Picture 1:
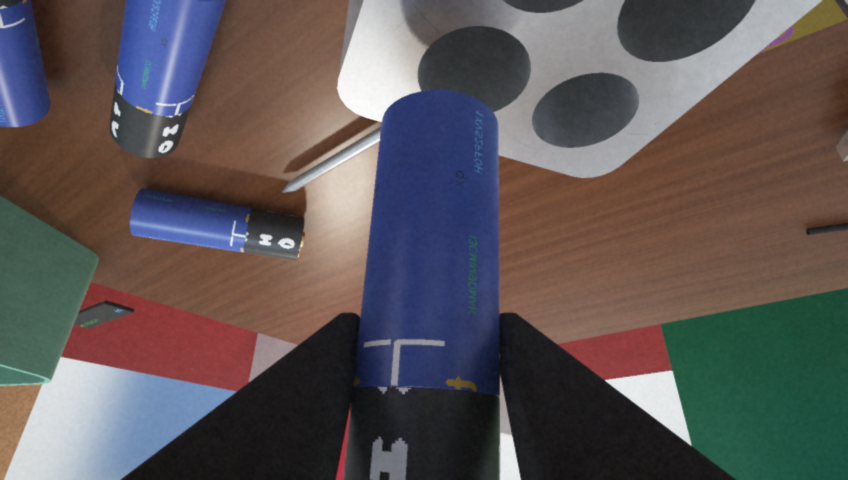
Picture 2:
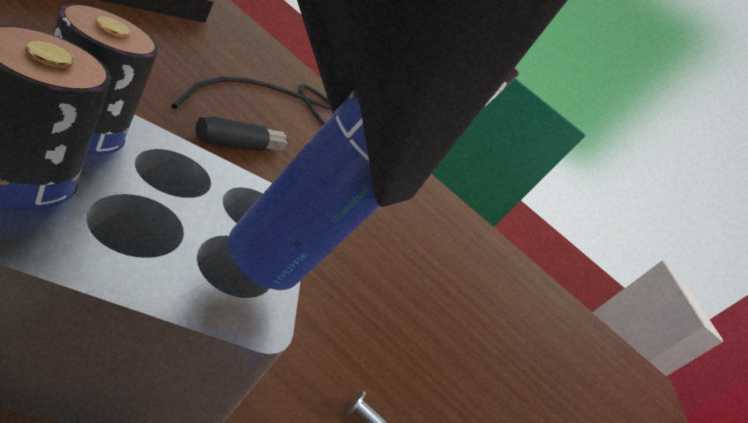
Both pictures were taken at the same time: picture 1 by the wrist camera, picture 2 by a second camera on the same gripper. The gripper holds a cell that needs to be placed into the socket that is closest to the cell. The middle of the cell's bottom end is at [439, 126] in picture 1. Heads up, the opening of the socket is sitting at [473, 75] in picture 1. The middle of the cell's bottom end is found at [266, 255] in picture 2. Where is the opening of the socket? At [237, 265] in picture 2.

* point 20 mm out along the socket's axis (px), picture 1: [479, 157]
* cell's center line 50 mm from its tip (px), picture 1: [424, 424]
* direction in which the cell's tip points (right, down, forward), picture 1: [0.05, -0.92, 0.38]
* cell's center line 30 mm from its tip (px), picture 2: [343, 175]
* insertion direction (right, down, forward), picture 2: [-0.56, 0.70, 0.44]
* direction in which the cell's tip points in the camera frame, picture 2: [-0.67, 0.63, 0.38]
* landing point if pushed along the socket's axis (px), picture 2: [245, 285]
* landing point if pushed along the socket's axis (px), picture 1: [438, 80]
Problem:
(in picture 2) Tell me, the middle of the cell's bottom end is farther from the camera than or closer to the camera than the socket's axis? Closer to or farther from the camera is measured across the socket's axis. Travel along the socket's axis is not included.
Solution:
closer
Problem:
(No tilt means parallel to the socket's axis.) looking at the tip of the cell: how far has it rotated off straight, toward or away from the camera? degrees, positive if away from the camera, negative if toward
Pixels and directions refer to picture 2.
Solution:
-2°
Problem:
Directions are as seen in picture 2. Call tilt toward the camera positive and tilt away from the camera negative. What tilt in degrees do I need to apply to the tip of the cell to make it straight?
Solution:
-2°
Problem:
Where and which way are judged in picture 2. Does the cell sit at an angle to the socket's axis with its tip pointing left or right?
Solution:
left
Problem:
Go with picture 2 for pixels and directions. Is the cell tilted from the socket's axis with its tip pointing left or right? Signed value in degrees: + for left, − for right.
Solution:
8
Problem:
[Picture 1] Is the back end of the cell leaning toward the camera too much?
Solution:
No
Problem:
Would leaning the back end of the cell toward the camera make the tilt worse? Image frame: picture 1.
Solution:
No
